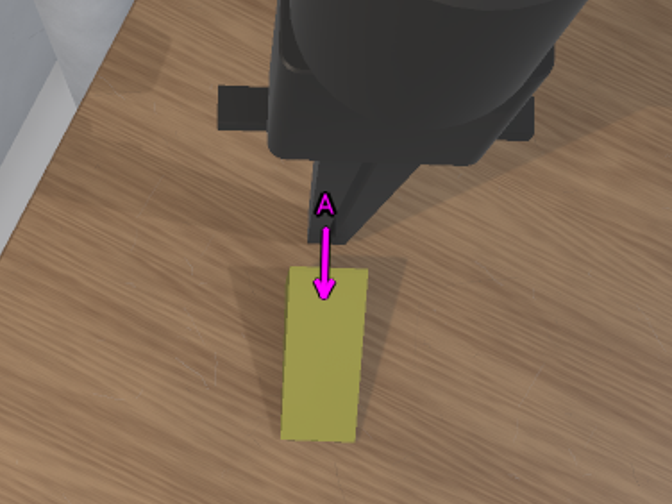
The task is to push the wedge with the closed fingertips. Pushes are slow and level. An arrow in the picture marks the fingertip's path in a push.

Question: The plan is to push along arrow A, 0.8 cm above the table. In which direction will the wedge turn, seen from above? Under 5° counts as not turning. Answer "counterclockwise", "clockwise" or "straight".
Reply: straight
